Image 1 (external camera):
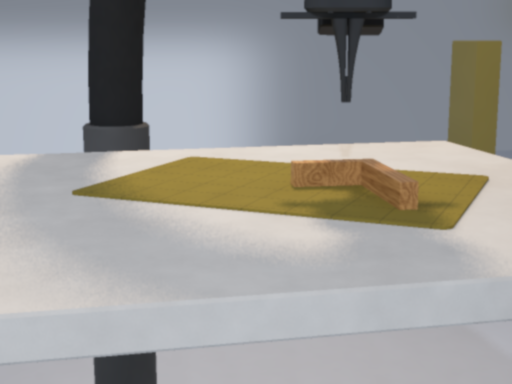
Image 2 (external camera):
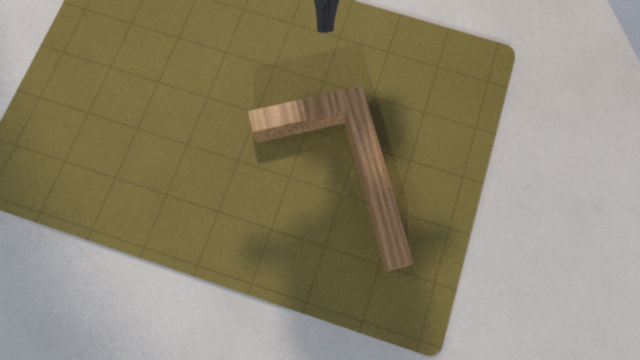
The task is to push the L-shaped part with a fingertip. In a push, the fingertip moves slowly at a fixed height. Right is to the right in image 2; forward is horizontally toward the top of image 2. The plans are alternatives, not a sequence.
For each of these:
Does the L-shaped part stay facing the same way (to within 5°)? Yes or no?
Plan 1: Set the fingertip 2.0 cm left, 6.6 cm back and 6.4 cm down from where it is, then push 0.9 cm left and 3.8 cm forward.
No
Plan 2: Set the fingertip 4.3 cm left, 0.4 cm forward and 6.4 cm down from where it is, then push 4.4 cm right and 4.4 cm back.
Yes
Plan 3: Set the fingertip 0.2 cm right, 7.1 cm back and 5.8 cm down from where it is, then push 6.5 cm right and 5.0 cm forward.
No
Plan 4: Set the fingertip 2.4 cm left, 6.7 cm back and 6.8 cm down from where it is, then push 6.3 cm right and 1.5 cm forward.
Yes
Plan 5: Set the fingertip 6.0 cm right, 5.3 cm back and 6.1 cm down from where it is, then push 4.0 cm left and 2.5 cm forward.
No
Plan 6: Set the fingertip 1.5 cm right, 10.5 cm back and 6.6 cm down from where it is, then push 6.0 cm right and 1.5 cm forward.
No
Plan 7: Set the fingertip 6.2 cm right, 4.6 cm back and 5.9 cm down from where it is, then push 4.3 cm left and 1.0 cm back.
Yes
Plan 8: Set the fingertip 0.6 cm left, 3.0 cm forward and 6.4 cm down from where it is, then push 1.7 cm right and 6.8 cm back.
Yes
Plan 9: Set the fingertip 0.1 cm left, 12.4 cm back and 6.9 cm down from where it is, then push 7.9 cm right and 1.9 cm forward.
No
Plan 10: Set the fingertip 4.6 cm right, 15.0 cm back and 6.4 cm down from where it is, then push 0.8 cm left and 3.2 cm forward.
Yes
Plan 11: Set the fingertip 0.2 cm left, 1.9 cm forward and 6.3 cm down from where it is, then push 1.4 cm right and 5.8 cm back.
Yes
